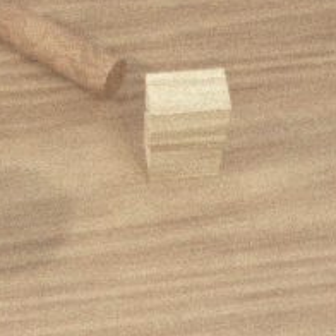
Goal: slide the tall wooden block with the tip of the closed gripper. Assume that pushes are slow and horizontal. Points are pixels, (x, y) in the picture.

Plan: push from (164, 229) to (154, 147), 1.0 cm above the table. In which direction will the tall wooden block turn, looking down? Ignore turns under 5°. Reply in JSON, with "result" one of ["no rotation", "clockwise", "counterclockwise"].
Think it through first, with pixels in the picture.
In the picture, it goes mostly up.
The center of mass is at (184, 127). Projected to the push's height, it's at (181, 150).
The push's line passes left of the center of mass.
Pushing up, left of the center of mass, turns it clockwise.
Answer: {"result": "clockwise"}
